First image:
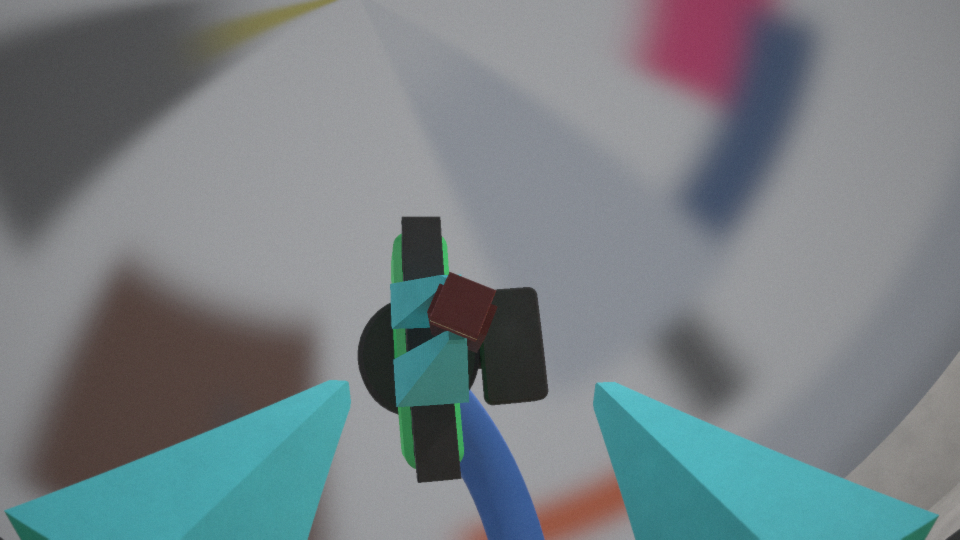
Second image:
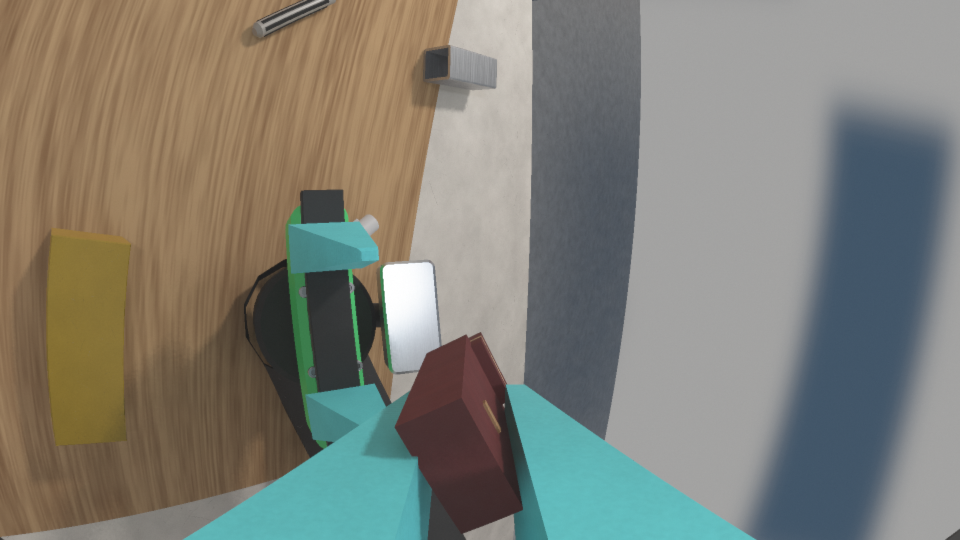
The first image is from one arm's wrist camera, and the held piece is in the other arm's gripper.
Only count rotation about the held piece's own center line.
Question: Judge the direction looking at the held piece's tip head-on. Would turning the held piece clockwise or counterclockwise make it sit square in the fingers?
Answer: counterclockwise
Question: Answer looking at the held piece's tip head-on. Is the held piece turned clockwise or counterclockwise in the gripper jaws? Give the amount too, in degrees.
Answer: 27° clockwise
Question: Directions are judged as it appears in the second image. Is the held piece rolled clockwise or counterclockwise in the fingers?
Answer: counterclockwise
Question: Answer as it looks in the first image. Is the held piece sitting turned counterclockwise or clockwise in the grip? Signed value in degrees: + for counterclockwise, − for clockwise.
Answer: -27
